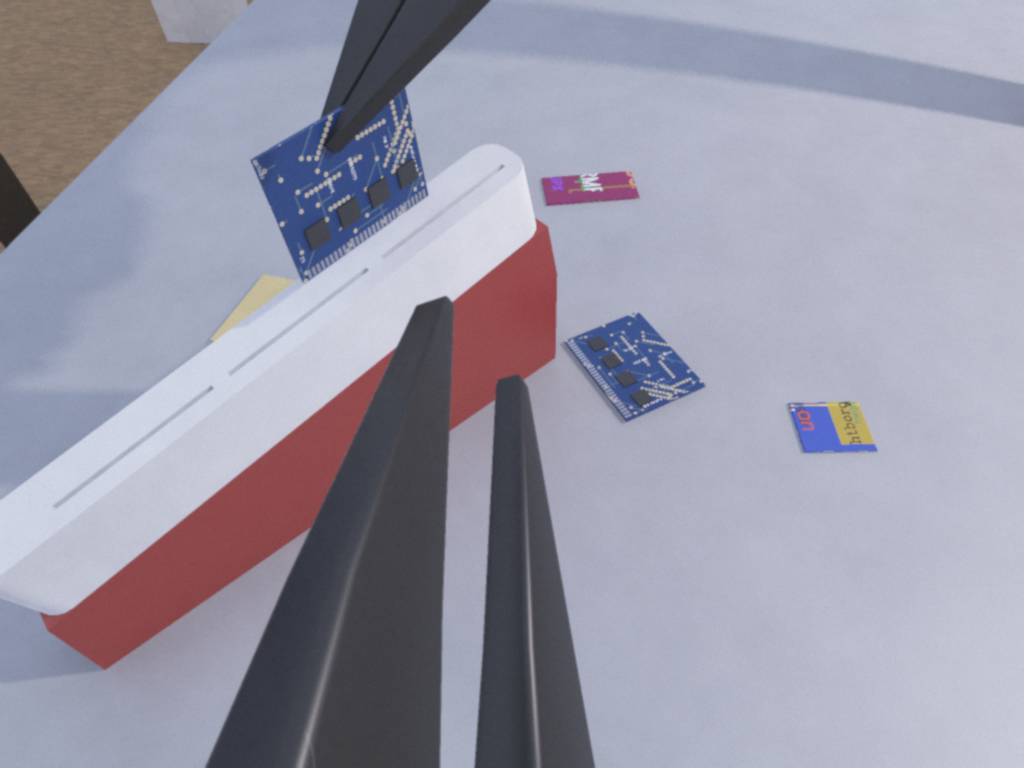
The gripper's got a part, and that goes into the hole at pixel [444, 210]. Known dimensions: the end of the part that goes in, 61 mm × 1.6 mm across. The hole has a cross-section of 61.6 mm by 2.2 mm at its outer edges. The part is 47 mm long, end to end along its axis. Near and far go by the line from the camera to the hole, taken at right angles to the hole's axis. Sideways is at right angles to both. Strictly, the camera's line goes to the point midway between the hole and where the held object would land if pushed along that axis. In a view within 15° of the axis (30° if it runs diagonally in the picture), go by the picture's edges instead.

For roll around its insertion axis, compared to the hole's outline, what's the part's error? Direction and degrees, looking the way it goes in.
Counterclockwise 9°
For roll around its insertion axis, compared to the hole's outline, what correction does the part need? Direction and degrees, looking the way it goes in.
Clockwise 9°
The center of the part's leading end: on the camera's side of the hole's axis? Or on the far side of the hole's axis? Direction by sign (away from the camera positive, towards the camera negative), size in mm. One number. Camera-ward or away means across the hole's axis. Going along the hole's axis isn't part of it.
-8.5
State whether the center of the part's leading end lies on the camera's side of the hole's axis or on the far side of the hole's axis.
Camera's side
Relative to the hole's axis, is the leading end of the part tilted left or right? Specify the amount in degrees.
7 deg left
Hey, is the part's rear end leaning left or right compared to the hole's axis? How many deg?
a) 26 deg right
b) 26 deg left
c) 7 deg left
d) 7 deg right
d
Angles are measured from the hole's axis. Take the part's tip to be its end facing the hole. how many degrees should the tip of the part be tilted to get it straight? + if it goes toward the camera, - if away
-6°
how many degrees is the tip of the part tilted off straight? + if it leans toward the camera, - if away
+6°
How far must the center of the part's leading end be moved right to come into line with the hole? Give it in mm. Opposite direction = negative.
29.7
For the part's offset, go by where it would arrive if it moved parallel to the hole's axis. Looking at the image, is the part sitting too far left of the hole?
Yes
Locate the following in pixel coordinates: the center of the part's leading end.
(368, 236)
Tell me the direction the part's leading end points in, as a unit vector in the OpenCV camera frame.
[0.10, 0.65, 0.75]
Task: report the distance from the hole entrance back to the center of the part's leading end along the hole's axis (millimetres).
9.2
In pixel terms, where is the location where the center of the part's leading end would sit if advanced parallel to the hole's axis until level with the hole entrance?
(377, 254)
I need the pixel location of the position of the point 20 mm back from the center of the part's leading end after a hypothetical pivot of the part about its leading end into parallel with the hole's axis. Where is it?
(348, 195)
